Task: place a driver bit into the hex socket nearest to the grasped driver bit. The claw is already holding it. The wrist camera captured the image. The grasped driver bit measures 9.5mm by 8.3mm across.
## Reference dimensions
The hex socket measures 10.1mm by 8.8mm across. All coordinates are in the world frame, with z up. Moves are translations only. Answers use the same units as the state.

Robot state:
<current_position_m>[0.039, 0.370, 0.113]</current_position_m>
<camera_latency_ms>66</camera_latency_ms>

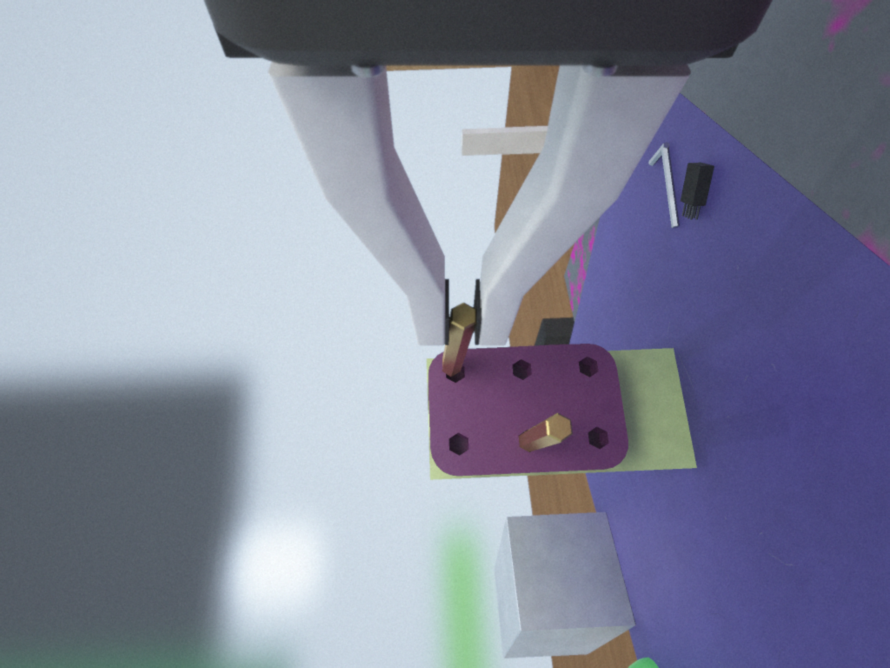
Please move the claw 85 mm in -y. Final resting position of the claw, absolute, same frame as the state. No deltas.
[0.039, 0.285, 0.113]
